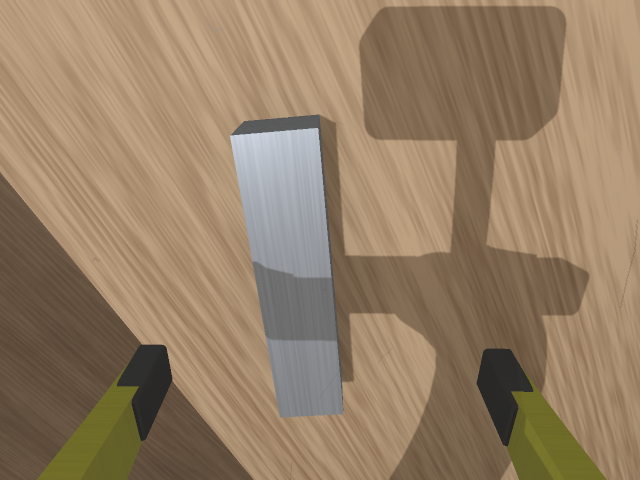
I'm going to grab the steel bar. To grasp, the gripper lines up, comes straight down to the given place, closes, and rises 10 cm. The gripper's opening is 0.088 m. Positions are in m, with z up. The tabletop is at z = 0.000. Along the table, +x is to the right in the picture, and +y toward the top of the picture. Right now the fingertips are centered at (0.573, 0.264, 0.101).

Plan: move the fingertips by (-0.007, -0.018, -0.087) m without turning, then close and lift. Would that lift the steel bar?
Yes.

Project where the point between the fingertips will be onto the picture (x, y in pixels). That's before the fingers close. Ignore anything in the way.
(311, 269)
